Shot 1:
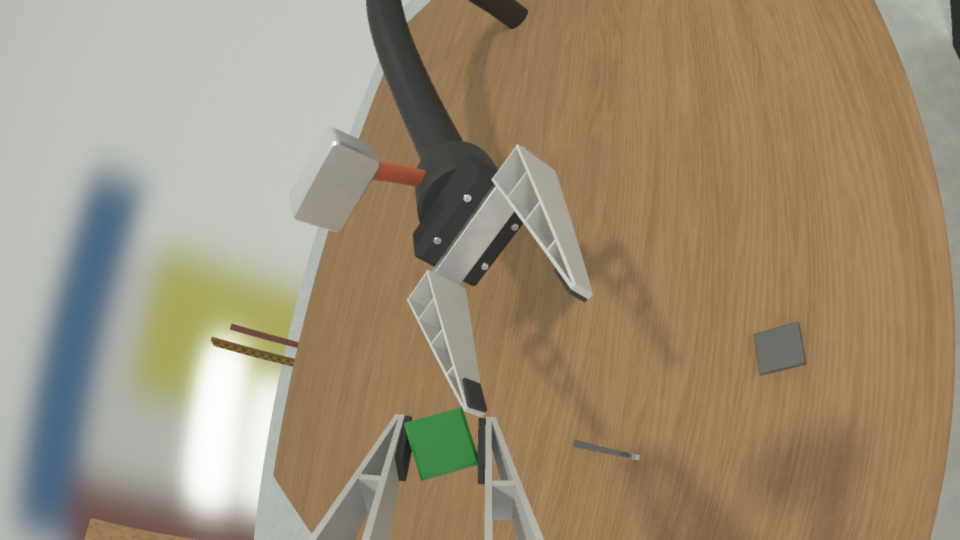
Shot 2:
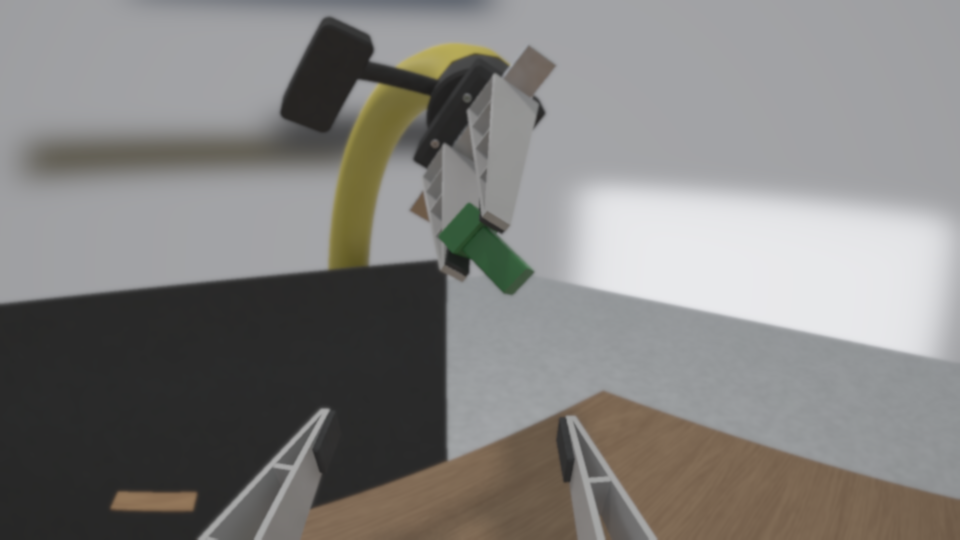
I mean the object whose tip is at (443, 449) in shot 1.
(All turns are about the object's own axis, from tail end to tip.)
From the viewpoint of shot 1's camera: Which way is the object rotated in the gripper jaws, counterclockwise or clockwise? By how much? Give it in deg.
18° counterclockwise
